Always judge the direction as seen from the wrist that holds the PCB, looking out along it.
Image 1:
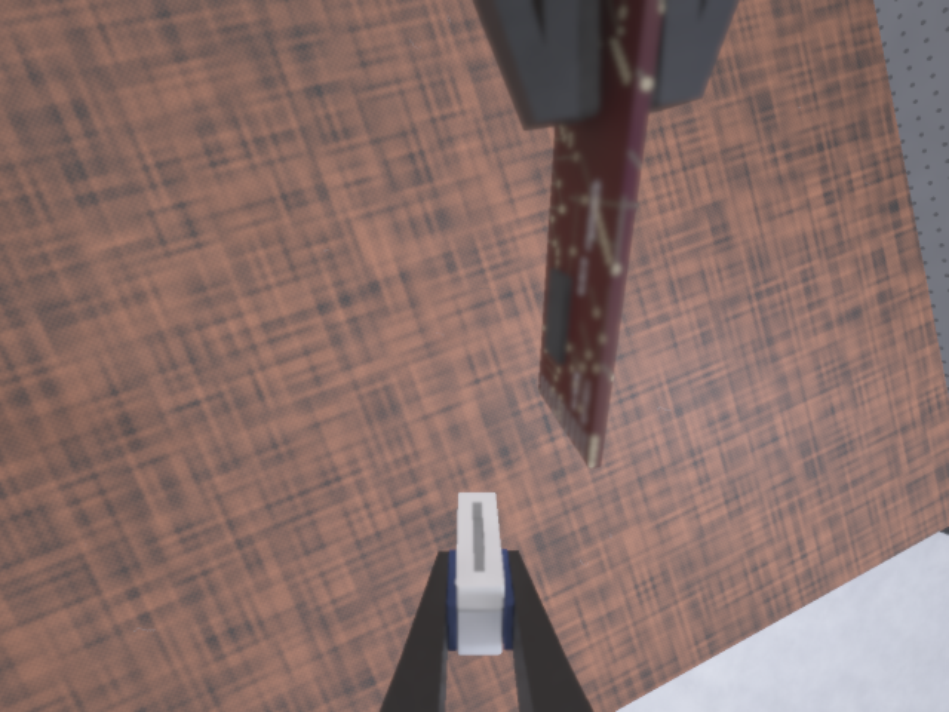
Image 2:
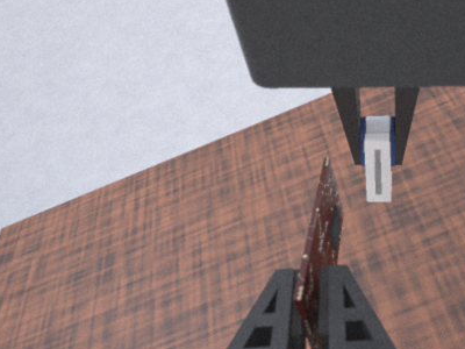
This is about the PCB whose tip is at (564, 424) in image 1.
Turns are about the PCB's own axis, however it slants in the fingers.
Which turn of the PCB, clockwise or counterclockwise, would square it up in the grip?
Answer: Clockwise
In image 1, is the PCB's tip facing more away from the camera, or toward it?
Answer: Away
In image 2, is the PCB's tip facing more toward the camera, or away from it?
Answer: Away
